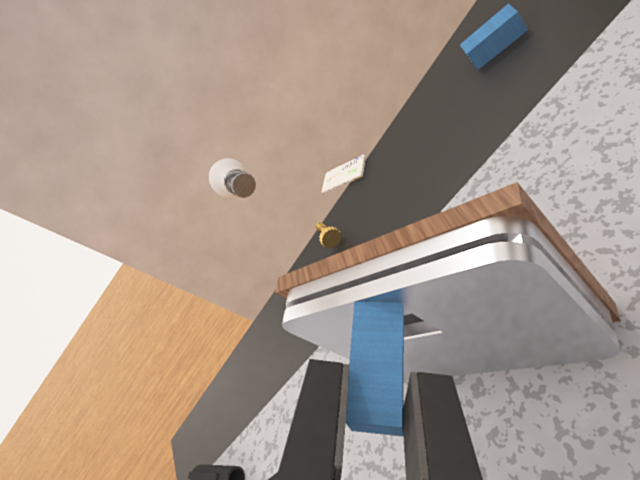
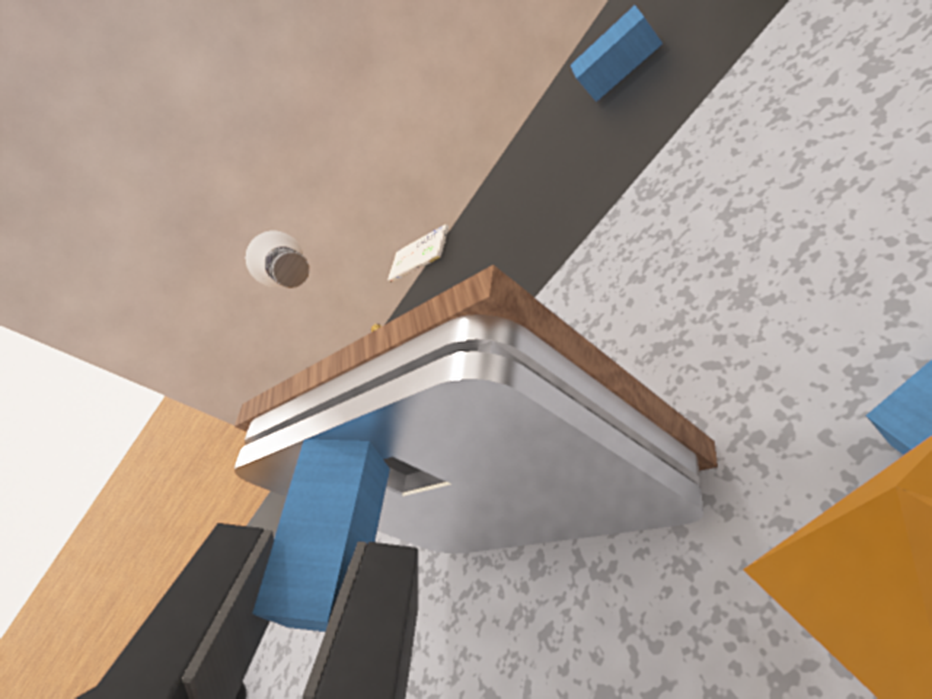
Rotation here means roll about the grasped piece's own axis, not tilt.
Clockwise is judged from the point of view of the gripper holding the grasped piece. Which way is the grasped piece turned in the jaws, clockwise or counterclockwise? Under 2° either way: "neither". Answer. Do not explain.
counterclockwise
